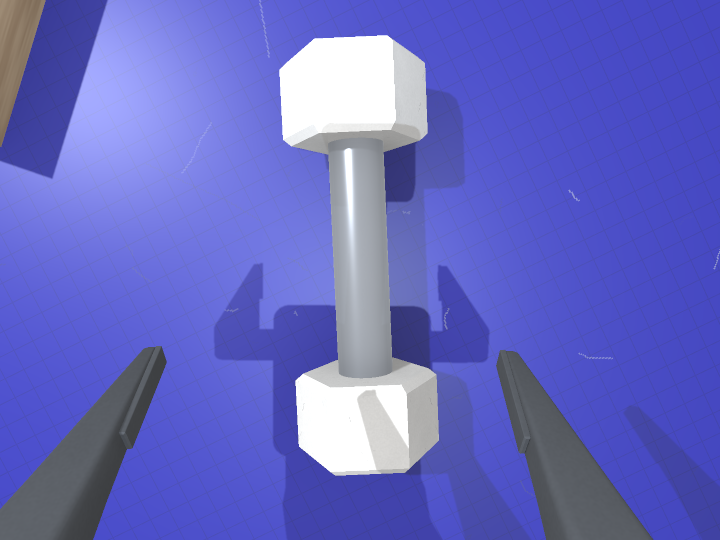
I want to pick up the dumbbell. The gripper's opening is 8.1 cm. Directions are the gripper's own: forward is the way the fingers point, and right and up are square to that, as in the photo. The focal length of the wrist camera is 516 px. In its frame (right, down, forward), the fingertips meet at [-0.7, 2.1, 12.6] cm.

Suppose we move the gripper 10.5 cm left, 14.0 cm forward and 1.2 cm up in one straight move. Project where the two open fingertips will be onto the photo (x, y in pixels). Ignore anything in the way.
[17, 97] and [200, 99]

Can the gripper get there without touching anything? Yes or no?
Yes

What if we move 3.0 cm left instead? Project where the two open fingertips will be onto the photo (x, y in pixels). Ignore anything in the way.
[40, 352] and [373, 355]

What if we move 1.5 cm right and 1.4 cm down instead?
[234, 392] and [545, 395]

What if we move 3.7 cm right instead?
[316, 356] and [650, 360]

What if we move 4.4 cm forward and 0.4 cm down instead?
[209, 260] and [466, 262]
